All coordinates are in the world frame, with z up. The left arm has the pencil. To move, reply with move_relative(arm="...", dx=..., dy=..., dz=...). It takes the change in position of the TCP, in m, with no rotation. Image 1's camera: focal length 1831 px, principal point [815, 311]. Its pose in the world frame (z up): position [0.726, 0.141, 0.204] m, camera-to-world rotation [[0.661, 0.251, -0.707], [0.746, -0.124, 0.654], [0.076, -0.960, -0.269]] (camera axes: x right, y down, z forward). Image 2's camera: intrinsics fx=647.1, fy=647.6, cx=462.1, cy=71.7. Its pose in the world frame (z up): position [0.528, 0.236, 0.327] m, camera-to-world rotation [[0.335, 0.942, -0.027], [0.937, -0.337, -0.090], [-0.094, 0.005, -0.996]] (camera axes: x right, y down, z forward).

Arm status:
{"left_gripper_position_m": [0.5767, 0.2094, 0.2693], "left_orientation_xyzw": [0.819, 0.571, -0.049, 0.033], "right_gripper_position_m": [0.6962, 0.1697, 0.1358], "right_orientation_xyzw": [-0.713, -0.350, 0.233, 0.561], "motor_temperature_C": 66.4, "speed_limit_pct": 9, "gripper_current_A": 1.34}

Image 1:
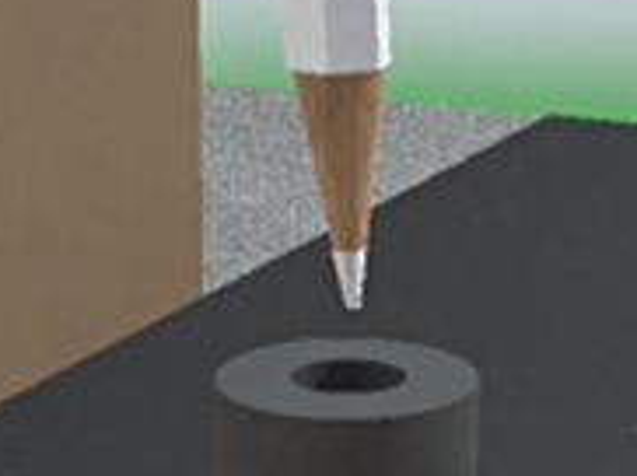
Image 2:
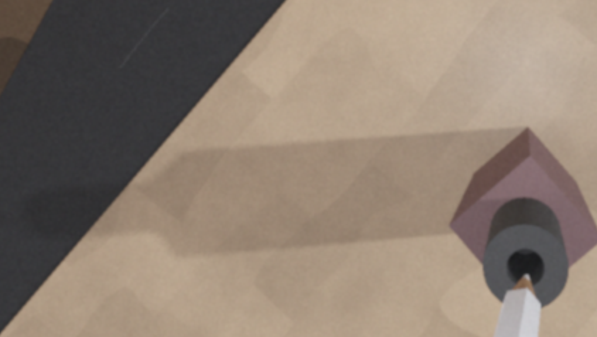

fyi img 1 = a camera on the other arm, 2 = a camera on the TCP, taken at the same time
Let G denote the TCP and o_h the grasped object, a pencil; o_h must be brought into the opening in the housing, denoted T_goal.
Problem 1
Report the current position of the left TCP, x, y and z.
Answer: [0.5767, 0.2094, 0.2693]
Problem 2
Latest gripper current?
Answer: 1.34 A
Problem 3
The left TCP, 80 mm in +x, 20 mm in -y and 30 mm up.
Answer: move_relative(arm="left", dx=0.0800, dy=-0.0200, dz=0.0300)
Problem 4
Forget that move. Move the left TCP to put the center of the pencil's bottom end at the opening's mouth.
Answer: move_relative(arm="left", dx=-0.0003, dy=-0.0002, dz=-0.0067)
